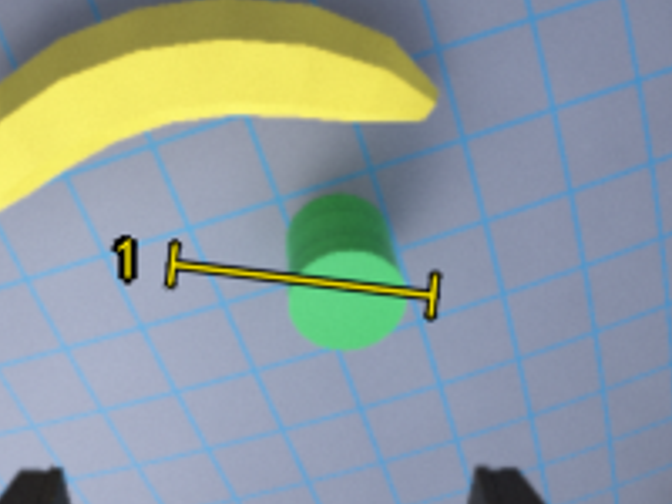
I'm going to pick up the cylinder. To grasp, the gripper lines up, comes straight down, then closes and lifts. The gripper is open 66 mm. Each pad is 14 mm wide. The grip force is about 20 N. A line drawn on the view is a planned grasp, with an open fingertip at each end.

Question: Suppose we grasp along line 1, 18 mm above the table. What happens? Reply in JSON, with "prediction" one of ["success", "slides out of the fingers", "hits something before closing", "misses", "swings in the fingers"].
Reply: {"prediction": "success"}
